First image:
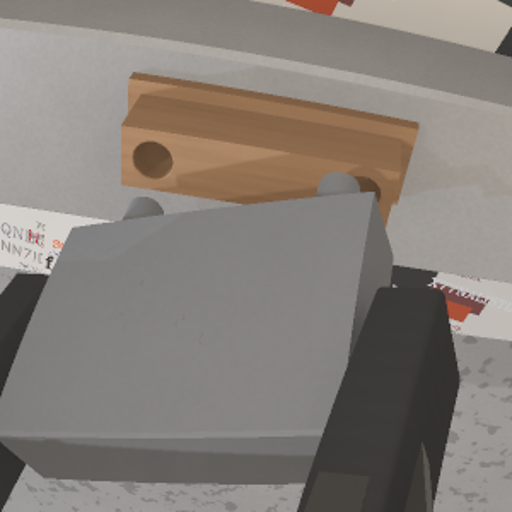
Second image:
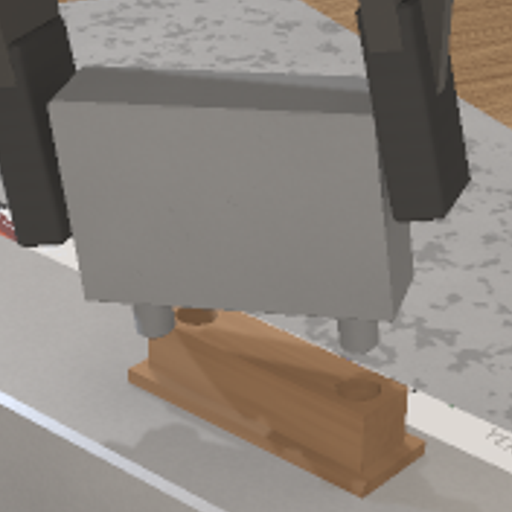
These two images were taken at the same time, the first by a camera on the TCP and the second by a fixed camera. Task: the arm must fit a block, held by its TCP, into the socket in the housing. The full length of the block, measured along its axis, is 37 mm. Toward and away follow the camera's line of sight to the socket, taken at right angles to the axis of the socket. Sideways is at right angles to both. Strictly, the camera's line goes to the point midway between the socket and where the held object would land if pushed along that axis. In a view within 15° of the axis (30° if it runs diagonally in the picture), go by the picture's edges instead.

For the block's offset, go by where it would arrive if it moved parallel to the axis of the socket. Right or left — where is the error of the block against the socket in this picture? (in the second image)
Left
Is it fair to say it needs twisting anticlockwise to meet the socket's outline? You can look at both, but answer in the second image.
No
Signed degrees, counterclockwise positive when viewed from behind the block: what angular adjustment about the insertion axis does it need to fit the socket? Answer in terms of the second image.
-23
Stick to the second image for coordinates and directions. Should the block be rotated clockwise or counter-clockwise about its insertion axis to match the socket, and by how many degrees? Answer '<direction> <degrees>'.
clockwise 23
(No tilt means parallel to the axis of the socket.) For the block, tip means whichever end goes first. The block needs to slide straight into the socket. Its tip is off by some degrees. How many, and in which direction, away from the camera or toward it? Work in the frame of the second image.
4 degrees, away from the camera.
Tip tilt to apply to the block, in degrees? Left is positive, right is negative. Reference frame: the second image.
+8°
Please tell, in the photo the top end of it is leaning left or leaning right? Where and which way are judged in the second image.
left
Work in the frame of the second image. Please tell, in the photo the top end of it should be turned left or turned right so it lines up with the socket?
right
